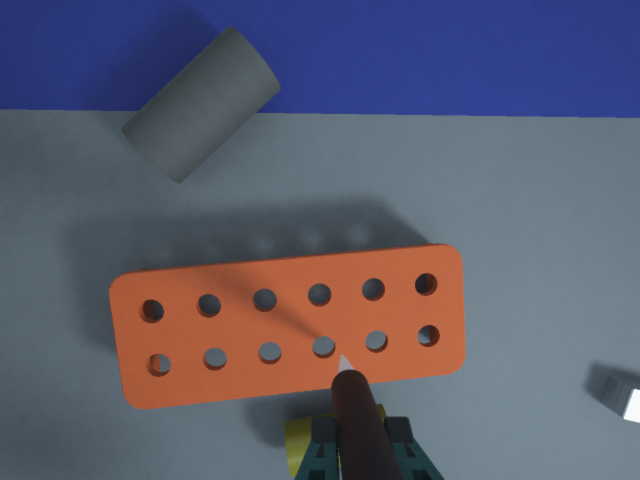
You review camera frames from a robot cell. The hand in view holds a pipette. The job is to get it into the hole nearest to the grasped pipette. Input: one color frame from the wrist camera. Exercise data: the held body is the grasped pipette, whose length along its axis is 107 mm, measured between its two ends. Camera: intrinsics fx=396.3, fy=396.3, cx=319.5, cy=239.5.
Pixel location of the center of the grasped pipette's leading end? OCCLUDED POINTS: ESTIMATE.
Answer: x=342, y=356
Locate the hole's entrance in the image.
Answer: x=323, y=347
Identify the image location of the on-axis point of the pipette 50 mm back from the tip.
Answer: x=356, y=416
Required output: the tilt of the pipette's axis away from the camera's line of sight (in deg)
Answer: 18°
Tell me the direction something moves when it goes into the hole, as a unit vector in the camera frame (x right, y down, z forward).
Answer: [-0.08, -0.11, 0.99]
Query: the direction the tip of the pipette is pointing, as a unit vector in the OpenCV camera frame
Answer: [-0.02, -0.02, 1.00]
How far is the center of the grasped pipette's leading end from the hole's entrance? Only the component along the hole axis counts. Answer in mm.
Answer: 5.7 mm
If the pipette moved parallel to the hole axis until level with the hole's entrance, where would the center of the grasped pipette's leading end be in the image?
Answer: x=340, y=351
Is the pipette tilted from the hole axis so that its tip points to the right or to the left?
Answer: Right
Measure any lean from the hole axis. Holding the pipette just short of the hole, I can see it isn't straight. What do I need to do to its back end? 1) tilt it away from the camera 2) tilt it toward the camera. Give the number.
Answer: 1
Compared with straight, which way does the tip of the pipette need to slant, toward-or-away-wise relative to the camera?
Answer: Toward the camera
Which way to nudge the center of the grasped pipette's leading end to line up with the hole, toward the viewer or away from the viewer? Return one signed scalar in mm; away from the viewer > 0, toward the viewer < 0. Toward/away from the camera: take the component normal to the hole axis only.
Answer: -3.6
